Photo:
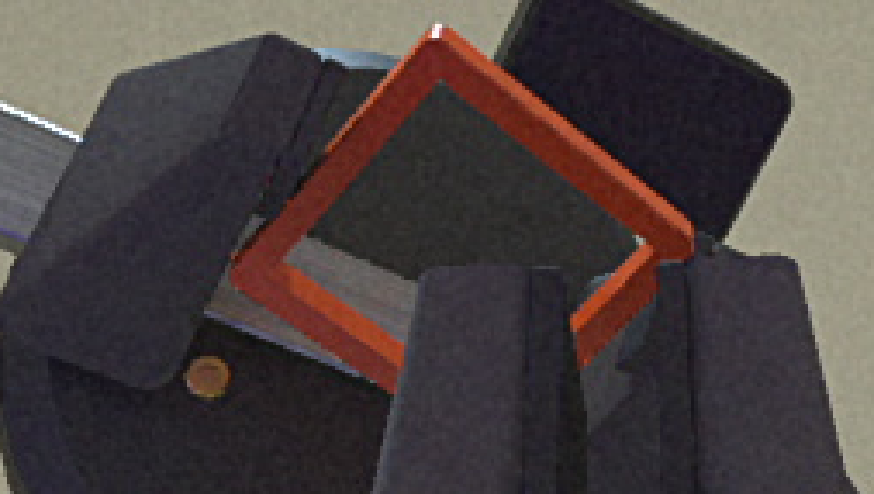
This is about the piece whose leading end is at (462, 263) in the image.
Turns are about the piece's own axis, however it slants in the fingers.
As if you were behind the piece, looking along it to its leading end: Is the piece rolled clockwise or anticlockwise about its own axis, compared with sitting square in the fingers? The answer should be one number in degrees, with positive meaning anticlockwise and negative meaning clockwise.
13
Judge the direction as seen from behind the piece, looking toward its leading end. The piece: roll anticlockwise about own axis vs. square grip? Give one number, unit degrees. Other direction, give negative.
13
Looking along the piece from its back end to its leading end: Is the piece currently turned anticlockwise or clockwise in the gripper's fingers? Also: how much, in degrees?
Anticlockwise, 13 degrees
